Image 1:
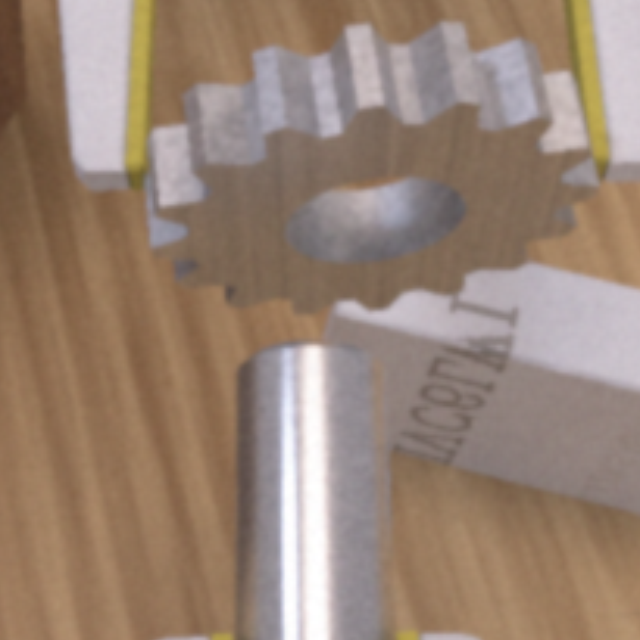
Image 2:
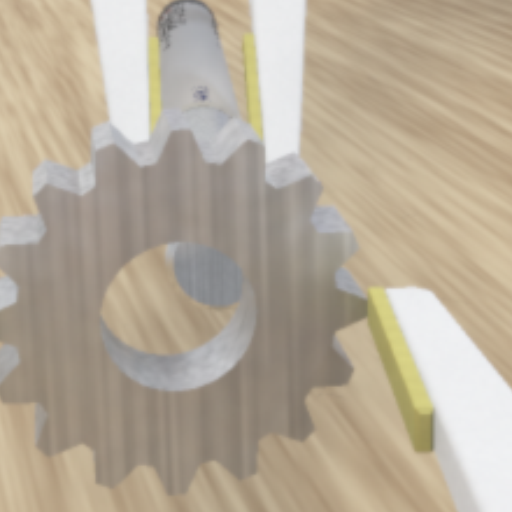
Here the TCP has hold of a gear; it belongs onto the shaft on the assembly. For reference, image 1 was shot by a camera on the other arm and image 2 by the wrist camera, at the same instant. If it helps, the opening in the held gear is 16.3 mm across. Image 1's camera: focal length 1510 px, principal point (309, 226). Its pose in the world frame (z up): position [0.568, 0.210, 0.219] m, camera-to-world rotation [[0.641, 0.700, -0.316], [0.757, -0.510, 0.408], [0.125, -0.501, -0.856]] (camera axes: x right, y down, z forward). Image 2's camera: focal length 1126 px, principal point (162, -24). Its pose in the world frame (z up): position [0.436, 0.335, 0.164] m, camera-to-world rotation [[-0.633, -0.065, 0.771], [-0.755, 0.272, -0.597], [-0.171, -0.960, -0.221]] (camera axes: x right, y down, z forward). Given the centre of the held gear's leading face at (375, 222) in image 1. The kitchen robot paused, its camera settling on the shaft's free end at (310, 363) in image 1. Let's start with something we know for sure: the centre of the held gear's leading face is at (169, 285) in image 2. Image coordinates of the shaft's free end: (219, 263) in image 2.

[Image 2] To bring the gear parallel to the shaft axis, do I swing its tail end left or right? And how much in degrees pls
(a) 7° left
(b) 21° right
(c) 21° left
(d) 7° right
a
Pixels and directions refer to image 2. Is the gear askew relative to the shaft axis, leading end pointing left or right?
Left
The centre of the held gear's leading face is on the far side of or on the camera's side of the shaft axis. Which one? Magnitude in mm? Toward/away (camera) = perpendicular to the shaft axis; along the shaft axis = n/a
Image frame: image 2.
3.3 mm to the camera's side
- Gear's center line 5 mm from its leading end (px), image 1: (367, 173)
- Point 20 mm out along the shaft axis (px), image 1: (307, 164)
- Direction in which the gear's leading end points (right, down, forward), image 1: [0.13, 0.88, -0.45]
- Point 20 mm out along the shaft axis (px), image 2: (229, 342)
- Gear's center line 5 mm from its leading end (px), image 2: (175, 305)
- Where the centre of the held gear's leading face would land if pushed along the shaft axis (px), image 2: (168, 241)
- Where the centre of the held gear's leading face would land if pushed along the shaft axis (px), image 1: (380, 350)
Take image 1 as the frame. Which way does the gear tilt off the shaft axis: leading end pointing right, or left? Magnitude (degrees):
7° right
